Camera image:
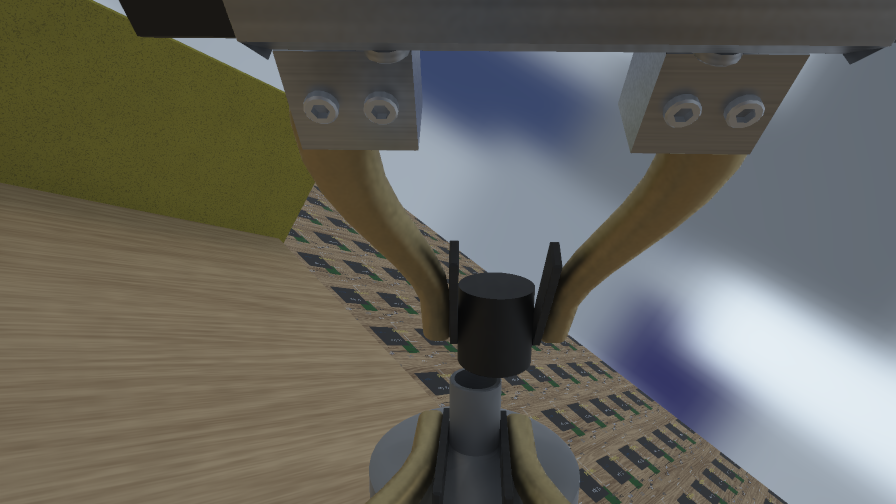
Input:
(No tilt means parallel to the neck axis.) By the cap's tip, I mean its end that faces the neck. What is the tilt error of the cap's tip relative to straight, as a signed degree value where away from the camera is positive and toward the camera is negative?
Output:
+3°

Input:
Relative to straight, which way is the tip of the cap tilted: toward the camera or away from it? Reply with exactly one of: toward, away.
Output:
away

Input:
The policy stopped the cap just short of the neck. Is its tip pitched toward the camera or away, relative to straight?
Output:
Its tip is pitched away from the camera.

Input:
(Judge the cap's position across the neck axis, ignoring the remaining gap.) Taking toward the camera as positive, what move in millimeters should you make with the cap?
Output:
1.4 mm

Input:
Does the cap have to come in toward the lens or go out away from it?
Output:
in

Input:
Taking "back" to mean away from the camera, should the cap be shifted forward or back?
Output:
forward

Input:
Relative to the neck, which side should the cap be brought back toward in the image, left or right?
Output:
Left

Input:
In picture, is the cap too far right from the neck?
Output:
Yes
